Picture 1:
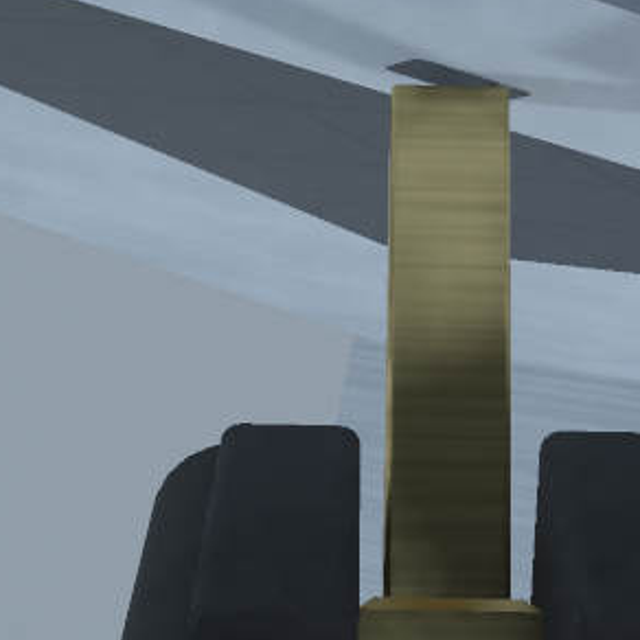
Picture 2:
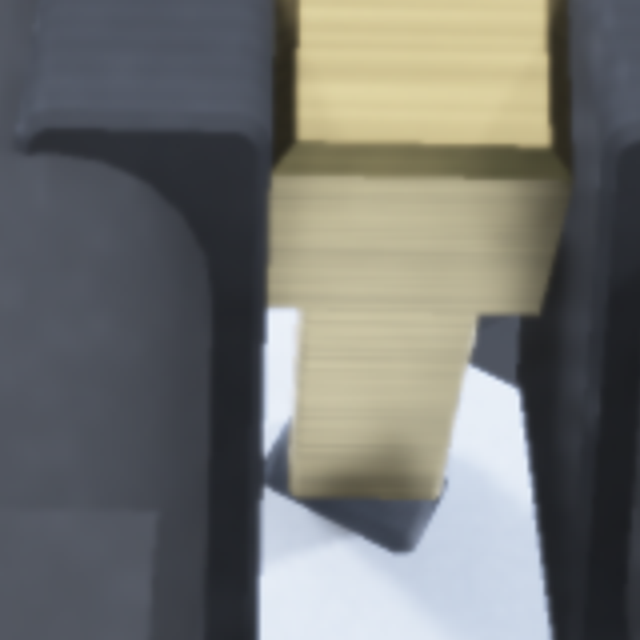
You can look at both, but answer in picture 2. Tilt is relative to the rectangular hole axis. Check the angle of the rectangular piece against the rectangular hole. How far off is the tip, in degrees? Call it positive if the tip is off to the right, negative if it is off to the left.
+4°

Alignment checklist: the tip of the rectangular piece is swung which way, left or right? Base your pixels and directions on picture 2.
right

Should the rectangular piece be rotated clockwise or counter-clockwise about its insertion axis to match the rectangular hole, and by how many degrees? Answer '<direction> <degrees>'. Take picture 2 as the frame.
clockwise 26

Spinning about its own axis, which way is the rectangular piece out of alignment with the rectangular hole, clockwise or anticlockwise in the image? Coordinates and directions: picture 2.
It's out anticlockwise.

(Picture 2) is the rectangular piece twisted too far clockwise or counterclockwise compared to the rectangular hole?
counterclockwise

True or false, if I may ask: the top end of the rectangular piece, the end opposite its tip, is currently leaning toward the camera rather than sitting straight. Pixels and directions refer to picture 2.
True

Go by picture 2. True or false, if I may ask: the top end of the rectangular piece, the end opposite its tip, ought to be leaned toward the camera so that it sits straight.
False

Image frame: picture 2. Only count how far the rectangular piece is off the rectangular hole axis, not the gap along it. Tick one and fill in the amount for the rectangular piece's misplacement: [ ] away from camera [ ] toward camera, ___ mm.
Away from camera, 1 mm

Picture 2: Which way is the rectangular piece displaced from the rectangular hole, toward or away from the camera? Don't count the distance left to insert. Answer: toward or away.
away
